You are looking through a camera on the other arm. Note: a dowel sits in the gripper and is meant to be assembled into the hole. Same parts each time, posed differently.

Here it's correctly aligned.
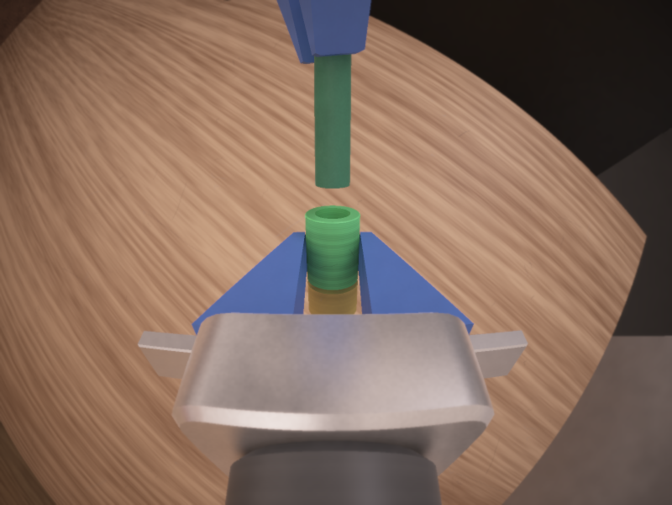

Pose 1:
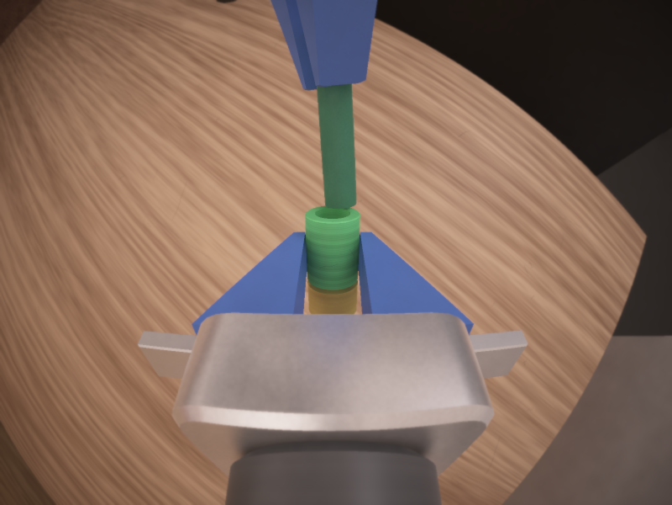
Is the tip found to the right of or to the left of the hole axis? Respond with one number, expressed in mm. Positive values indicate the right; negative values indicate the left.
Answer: 3.2

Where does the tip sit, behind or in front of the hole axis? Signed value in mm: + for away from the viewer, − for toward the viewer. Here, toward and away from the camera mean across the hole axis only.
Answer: 8.7

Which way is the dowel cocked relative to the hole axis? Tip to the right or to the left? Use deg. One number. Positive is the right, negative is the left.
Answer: 3

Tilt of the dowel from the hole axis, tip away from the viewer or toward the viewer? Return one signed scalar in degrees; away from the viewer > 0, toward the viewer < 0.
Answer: 4
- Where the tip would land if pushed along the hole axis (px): (340, 206)
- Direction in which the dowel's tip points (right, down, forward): [0.06, 0.87, 0.49]
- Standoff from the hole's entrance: 1.4 mm

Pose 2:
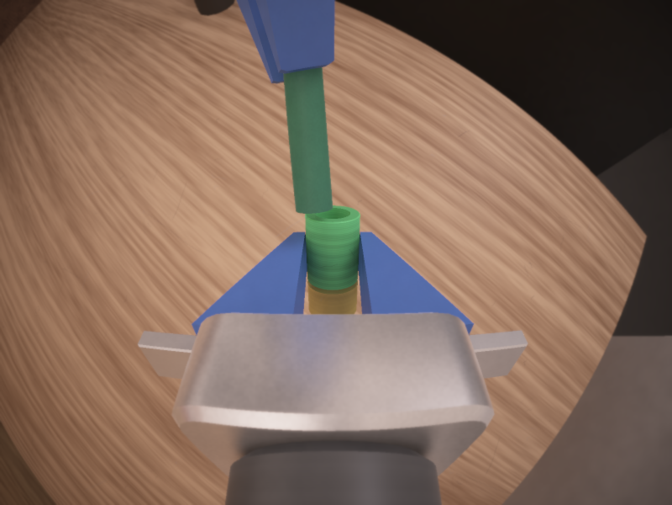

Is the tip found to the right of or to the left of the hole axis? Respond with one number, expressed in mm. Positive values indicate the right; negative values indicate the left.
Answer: -6.5

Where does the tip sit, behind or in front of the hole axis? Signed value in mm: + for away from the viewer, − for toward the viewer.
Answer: -10.2

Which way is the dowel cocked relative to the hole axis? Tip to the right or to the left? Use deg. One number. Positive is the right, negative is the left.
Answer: 4

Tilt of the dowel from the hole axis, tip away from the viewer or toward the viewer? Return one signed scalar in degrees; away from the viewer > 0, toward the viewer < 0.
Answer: -5
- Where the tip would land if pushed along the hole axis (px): (314, 222)
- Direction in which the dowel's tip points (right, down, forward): [0.07, 0.93, 0.36]
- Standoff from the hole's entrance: 4.8 mm

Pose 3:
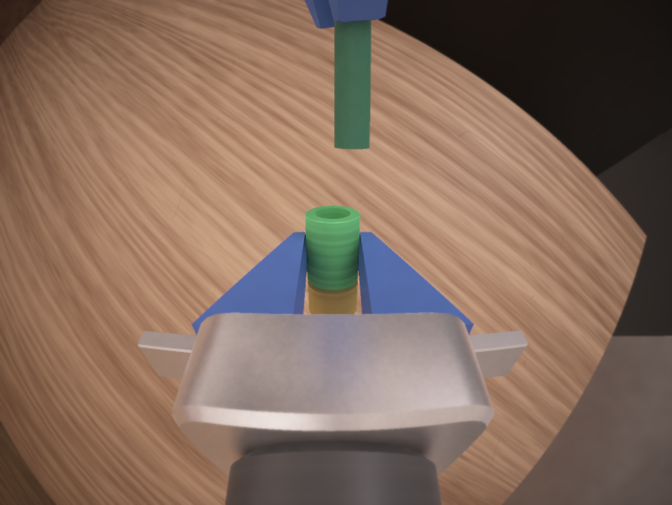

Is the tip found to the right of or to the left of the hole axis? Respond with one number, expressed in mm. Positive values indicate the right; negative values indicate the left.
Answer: 6.8

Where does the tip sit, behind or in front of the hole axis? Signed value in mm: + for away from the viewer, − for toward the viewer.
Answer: 1.5

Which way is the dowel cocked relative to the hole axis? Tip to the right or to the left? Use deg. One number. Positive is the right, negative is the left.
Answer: 0

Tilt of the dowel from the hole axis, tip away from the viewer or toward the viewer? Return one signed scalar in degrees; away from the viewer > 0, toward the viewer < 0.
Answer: 0
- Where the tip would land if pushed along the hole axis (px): (350, 212)
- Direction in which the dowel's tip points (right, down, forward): [0.00, 0.90, 0.43]
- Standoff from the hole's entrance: 24.5 mm

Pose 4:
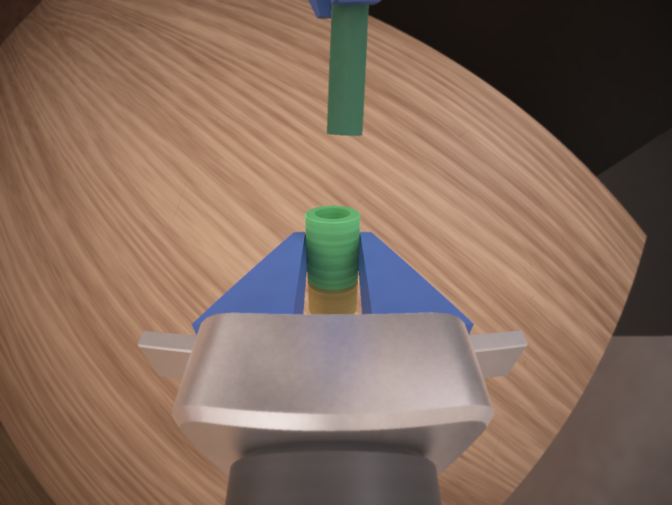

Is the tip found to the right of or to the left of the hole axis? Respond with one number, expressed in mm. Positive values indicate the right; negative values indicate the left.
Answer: 4.2

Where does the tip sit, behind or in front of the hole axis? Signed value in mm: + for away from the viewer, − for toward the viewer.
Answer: 1.4

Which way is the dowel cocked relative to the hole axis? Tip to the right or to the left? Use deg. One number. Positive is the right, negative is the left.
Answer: -2

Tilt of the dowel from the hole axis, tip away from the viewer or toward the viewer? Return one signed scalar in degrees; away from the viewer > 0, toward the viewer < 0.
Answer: 1
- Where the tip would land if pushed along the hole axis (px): (343, 212)
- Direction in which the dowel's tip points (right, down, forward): [-0.04, 0.90, 0.44]
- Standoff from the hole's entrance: 29.3 mm

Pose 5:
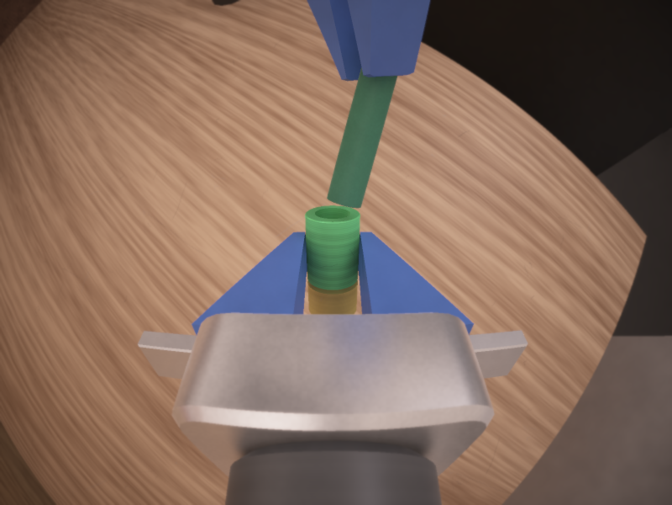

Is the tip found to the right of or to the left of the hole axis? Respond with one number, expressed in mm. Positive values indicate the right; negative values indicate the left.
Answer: 4.1

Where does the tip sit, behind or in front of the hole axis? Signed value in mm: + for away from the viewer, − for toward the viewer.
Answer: -4.3

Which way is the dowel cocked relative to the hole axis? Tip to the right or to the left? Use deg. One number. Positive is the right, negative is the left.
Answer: -14

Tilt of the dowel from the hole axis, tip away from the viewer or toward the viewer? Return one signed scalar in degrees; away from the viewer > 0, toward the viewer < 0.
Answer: -5
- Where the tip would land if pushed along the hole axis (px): (343, 216)
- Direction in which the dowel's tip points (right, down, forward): [-0.25, 0.90, 0.35]
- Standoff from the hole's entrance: 5.5 mm

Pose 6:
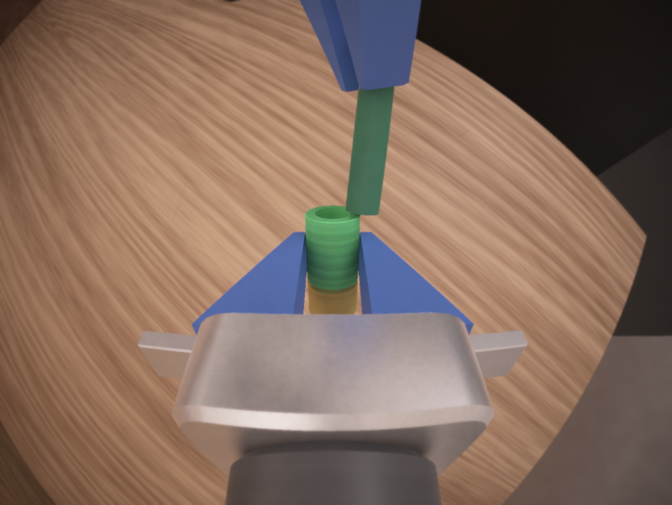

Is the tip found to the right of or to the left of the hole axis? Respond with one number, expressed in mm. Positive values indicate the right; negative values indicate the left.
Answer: 11.0

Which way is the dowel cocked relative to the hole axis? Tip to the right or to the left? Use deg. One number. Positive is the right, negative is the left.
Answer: -5

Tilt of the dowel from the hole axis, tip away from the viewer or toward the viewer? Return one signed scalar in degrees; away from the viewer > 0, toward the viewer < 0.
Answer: -5
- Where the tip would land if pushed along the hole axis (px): (362, 213)
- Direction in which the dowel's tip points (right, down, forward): [-0.10, 0.93, 0.36]
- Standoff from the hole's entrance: 0.9 mm

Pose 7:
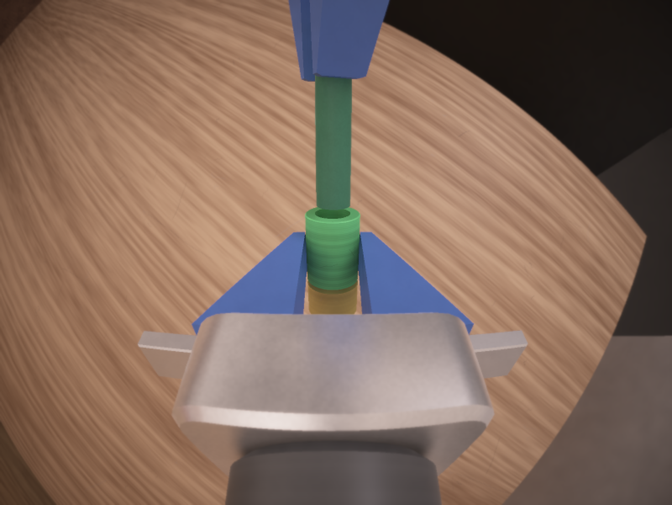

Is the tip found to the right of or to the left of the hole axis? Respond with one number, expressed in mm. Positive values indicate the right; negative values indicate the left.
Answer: 0.3

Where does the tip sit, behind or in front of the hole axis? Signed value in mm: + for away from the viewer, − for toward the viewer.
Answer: 0.0

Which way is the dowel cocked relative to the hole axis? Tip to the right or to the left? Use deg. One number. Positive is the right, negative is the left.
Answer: 0

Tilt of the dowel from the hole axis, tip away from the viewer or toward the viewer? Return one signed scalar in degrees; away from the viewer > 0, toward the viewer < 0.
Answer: 0
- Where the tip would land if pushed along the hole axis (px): (333, 213)
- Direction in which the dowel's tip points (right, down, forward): [0.00, 0.90, 0.43]
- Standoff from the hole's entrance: 3.2 mm
